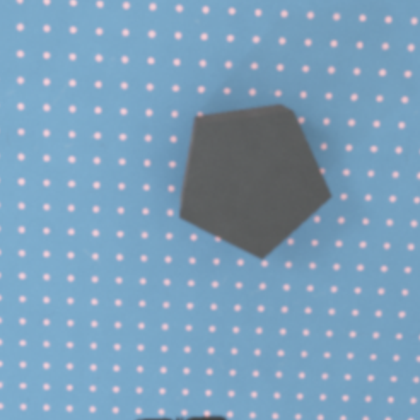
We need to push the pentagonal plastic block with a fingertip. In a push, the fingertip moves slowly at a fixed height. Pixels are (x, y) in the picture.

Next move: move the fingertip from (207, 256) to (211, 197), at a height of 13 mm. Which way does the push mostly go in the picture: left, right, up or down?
up

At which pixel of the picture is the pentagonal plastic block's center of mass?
(248, 175)

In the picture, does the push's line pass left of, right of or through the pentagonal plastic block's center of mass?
Left of it

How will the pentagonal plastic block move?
It slides, and turns clockwise by about 10° (seen from above).
